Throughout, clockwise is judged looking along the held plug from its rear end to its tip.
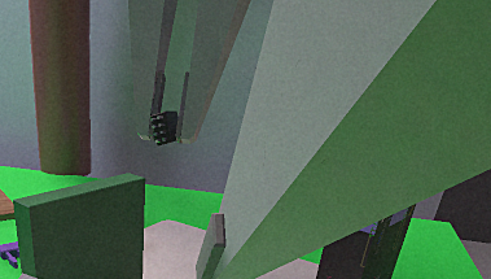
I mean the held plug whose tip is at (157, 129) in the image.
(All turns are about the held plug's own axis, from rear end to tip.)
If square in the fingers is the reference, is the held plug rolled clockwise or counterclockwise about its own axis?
Clockwise
